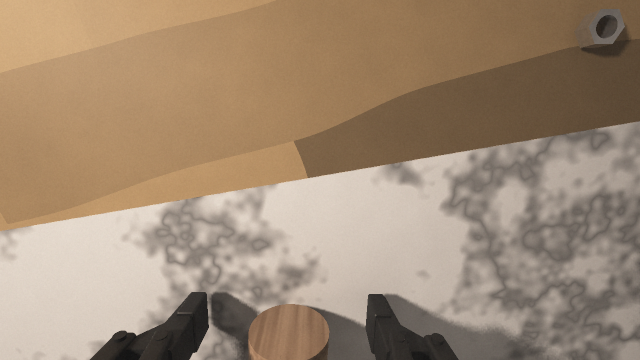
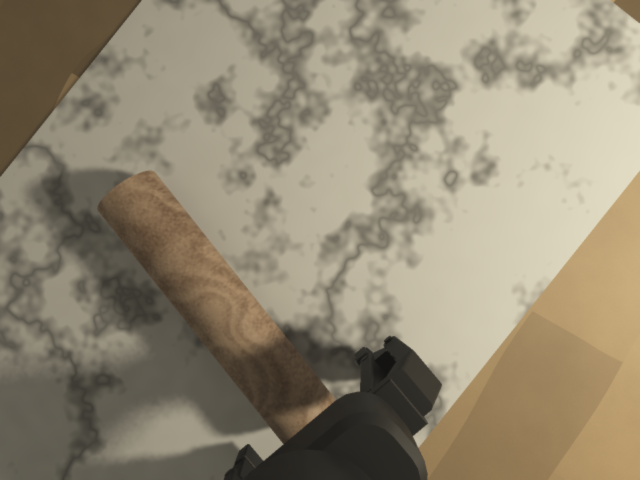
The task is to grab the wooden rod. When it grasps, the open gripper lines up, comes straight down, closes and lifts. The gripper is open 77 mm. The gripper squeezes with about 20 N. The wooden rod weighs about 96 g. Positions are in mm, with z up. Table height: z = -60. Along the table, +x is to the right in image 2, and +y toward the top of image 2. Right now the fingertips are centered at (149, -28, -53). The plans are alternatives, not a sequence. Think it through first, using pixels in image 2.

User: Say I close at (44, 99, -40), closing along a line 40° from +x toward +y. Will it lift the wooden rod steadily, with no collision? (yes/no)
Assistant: Open fingertips: (62, 231) and (172, 139)
Their height above the table: 20 mm
Way in: clear.
The fingers overlap it by 16 mm from their tips.
Width at the pads: 35 mm
Once gripped, the pads press on it about 5° from head-on.
Weight: about 96 g
Center of mass: (218, 305), 78 mm horizontally from the middle of where it's gripped
The pads can hold that.
Answer: yes

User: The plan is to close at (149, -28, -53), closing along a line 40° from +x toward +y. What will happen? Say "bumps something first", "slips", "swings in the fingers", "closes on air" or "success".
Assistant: Open fingertips: (260, 456) and (365, 368)
Their height above the table: 7 mm
Way in: clear.
The fingers overlap it by 29 mm from their tips.
Width at the pads: 35 mm
Once gripped, the pads press on it head-on.
Weight: about 96 g
Center of mass: (218, 305), 77 mm horizontally from the middle of where it's gripped
The pads can hold that.
Answer: success

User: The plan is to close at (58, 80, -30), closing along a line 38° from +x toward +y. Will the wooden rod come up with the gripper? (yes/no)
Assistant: Open fingertips: (76, 264) and (194, 173)
Their height above the table: 30 mm
Way in: clear.
The fingers overlap it by 6 mm from their tips.
They meet a corner or a slope.
That's too steep for friction to hold.
Answer: no

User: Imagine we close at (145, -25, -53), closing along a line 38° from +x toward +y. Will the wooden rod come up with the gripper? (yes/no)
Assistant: Open fingertips: (252, 449) and (360, 365)
Their height above the table: 7 mm
Way in: clear.
The fingers overlap it by 29 mm from their tips.
Width at the pads: 35 mm
Once gripped, the pads press on it head-on.
Weight: about 96 g
Center of mass: (218, 305), 75 mm horizontally from the middle of where it's gripped
The pads can hold that.
Answer: yes

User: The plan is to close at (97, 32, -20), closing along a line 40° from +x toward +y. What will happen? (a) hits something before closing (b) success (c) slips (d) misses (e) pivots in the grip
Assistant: Open fingertips: (146, 365) and (265, 264)
Their height above the table: 40 mm
Way in: clear.
Between the pads: nothing. They close 4 mm short of it.
Answer: d
